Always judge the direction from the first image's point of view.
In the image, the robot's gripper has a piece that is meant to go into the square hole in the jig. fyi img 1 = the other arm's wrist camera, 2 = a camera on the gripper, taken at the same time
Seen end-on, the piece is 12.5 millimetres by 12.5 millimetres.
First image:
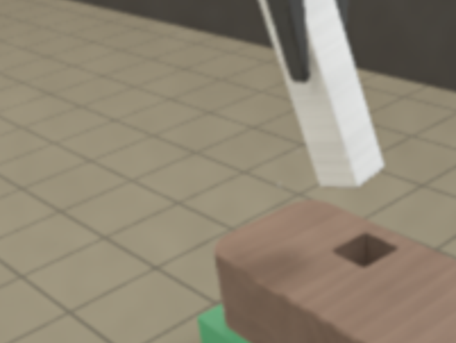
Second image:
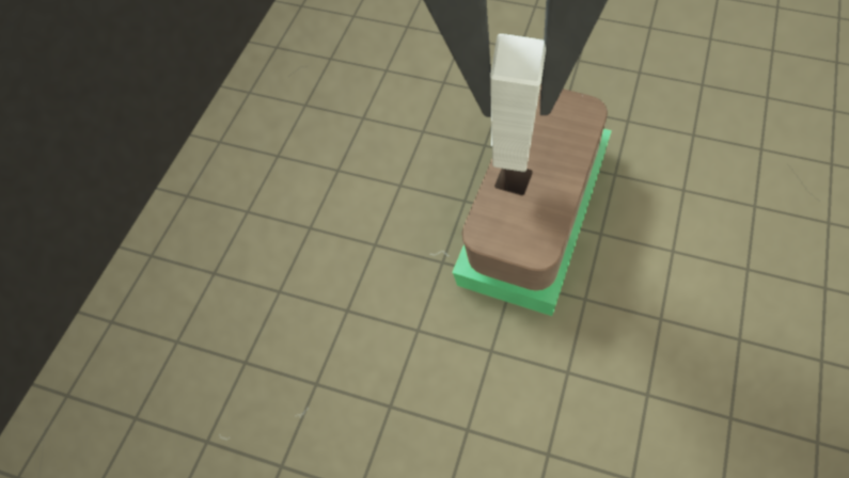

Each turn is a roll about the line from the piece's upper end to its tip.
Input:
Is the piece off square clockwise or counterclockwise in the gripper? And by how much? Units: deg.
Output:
9.7 degrees clockwise

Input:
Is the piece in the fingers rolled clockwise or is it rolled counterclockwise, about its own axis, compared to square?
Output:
clockwise

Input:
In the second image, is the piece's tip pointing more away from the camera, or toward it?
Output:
away
